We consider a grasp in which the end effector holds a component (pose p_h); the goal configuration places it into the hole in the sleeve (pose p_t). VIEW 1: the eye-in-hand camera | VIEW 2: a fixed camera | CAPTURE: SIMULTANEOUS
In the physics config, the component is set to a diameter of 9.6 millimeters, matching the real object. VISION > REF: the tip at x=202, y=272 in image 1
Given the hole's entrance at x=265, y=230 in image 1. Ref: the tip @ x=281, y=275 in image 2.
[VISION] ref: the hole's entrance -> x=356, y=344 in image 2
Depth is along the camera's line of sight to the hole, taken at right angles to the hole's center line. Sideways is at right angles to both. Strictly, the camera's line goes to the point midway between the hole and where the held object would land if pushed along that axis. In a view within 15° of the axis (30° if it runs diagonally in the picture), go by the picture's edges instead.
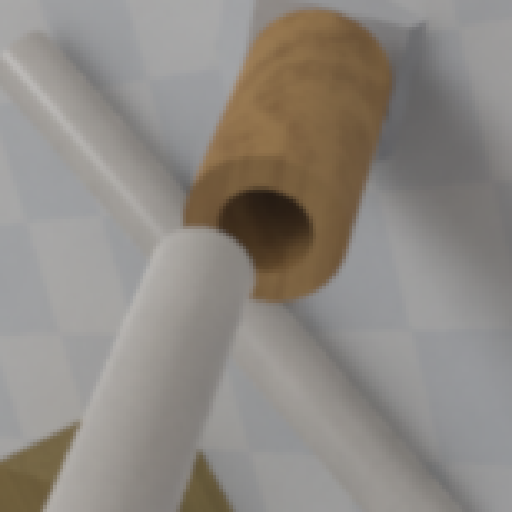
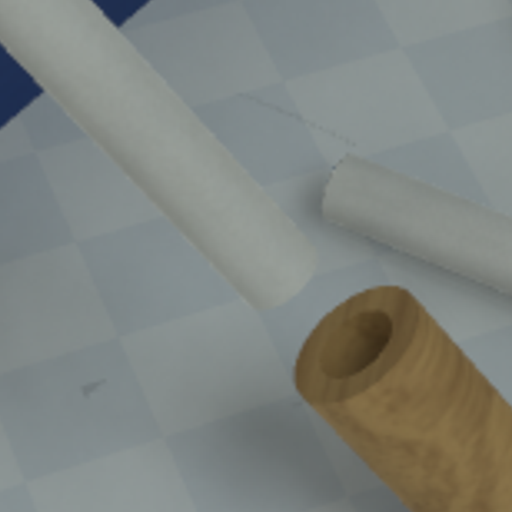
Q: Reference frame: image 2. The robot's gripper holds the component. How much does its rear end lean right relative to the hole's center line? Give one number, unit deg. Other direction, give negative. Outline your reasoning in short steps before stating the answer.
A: Tip at x=281, y=275
30 mm back along its center line: x=113, y=94
If it were straight, that would be at x=114, y=94
The difference has a component of 0.6 px left
At about 9.79 px/mm, that's 0.6 / 9.79 = 0.1 mm
Its rear end leans asin(0.1 / 30) = 0° that way
So: 0
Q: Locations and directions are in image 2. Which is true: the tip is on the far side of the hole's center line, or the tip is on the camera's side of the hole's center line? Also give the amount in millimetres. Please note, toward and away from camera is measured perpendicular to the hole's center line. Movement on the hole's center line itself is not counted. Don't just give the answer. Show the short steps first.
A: Image 2: tip at x=281, y=275, hole at x=356, y=344
Image 1: tip at x=202, y=272, hole at x=265, y=230
Let g be the gap along the axis, d the offset away from image 2's camera, and s the offset to the right in image 2
s ≈ -1.0 mm
In image 2 it looks 11.0 mm out along the axis: 0.83 g + 0.56 d = 11.0
In image 1 it looks -4.1 mm across the axis (right is positive): 0.74 d - 0.67 s = -4.1
Solving: g = 17.6 mm, d = -6.4 mm
So: Camera's side, 6.4 mm
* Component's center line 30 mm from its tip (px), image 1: x=125, y=476
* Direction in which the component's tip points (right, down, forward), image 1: [0.19, -0.61, 0.77]
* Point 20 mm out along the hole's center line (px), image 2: x=254, y=233
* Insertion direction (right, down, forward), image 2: [0.48, 0.64, 0.61]
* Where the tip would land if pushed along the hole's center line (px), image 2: x=371, y=373
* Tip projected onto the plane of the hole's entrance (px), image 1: x=240, y=176
